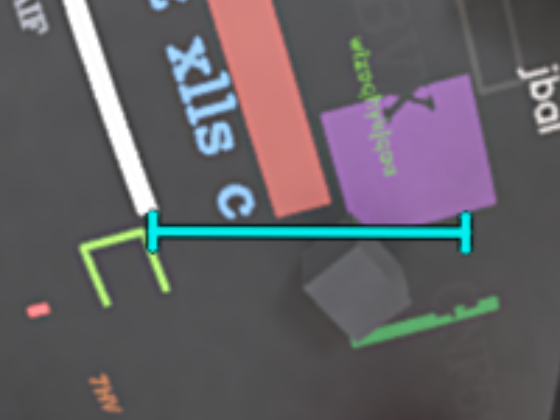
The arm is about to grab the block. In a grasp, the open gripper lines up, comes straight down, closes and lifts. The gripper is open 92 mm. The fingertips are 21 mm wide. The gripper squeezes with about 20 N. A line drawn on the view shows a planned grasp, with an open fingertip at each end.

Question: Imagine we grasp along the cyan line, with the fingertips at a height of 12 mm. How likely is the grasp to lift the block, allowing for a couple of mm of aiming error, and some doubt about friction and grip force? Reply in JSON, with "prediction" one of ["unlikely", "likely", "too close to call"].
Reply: {"prediction": "unlikely"}
